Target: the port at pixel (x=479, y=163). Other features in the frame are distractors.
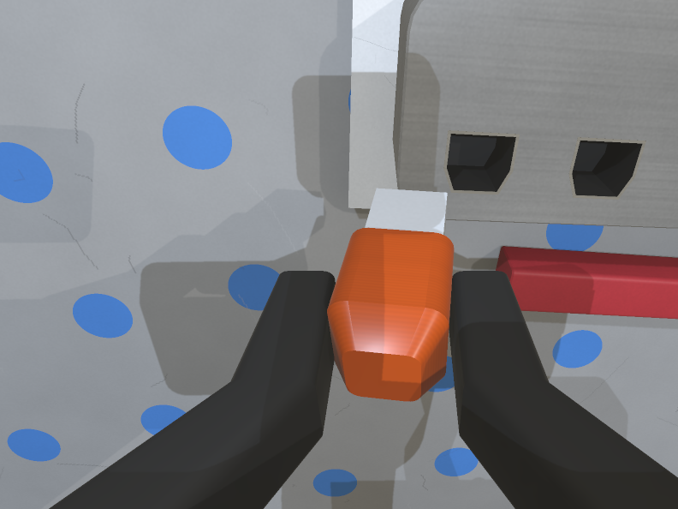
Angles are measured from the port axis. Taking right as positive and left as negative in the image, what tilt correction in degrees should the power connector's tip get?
-13°
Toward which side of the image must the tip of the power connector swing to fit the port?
Left
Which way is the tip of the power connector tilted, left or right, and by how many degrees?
Right, 13 degrees
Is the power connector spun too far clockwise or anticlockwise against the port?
anticlockwise
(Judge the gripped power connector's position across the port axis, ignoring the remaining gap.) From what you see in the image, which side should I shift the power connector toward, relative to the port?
The right
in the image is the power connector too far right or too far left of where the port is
too far left
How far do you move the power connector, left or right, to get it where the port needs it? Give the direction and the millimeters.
17.6 mm right
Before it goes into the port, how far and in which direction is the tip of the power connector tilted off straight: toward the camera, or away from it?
7° toward the camera
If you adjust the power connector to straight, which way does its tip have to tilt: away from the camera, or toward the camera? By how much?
Away from the camera, 7 degrees
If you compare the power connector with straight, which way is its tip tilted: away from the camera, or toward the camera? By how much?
Toward the camera, 7 degrees
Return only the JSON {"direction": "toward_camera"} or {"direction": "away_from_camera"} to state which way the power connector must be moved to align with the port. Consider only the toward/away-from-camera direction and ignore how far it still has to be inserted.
{"direction": "toward_camera"}
